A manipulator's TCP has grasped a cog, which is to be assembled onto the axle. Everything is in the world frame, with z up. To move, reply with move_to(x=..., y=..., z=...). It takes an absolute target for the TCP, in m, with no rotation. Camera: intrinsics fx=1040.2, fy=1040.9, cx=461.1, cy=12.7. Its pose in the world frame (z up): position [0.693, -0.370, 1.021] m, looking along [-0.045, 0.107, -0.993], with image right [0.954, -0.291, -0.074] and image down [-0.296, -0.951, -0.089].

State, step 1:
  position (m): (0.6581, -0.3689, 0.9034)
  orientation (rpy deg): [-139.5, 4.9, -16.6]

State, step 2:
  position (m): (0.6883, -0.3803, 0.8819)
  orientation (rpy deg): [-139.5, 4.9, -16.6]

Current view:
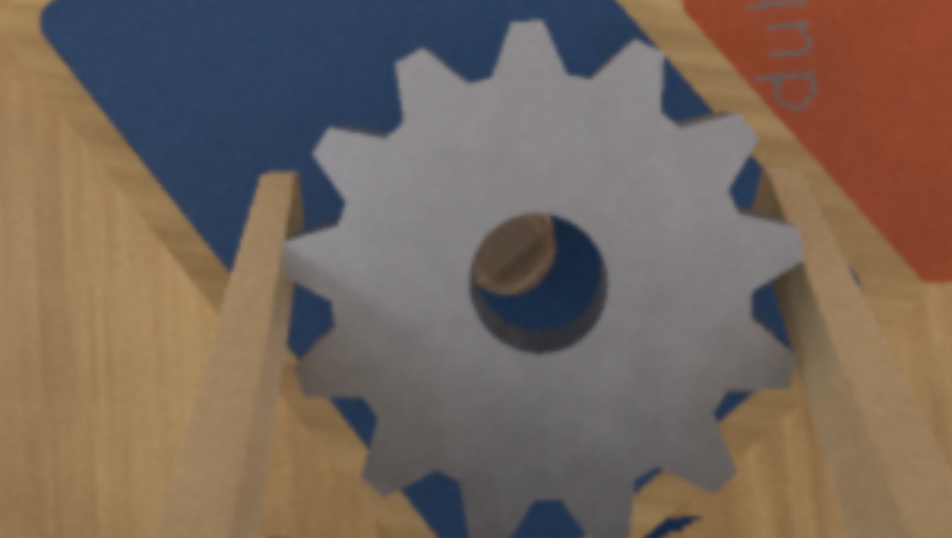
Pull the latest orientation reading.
[-139.5, 4.9, -16.6]

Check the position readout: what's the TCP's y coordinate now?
-0.3803 m
